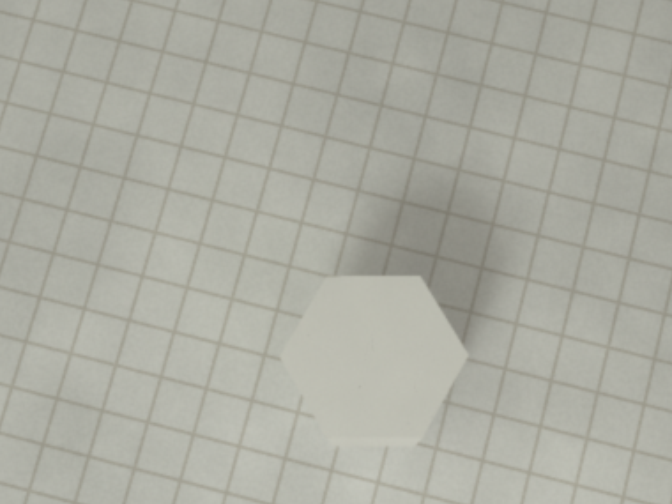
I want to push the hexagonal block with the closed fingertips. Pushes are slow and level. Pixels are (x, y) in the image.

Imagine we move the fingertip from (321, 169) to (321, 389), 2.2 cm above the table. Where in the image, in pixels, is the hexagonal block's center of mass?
(373, 366)

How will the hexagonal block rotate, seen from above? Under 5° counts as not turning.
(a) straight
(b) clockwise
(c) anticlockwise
c
